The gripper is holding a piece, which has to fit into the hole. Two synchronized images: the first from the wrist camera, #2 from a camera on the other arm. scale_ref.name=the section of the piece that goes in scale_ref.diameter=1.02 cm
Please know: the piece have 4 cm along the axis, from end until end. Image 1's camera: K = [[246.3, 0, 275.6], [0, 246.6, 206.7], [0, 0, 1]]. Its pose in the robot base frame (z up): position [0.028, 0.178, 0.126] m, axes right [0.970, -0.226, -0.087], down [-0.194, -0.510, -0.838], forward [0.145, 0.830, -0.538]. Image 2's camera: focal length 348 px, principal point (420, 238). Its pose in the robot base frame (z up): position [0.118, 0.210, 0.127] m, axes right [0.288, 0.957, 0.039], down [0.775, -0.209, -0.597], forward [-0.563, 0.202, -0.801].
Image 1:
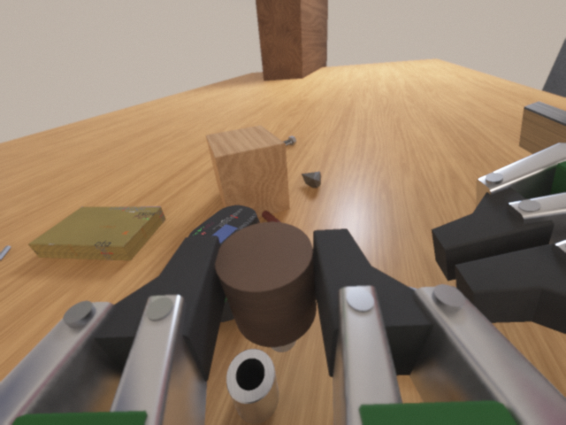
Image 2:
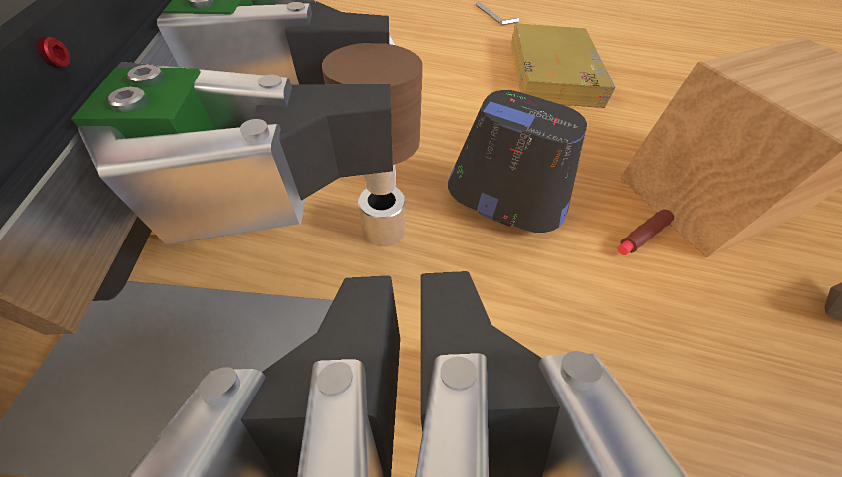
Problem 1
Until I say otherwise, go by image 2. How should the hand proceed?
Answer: Swing the piece's rear end 2.7° towards the camera, pivoting on its tip. Shift the piece 14.2 mm away from the camera. Then guide it straight in.

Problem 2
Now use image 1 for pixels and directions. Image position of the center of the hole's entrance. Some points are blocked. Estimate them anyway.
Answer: (250, 373)

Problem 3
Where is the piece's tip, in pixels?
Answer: (282, 337)

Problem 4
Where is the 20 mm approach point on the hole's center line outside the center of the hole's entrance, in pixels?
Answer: (242, 346)

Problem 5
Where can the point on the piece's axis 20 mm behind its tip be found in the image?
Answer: (274, 301)

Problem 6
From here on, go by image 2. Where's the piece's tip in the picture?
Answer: (381, 185)

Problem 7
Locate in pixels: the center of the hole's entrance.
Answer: (381, 199)

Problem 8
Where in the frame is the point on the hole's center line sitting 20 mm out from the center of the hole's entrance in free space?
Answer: (379, 162)

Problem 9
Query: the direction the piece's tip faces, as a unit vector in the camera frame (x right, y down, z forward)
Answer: [-0.04, 0.63, 0.77]

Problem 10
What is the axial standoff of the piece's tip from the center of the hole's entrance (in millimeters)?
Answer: 22.4

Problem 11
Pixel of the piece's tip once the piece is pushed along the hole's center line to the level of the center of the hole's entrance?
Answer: (384, 226)

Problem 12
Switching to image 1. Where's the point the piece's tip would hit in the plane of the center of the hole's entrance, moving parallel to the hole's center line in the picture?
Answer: (286, 369)
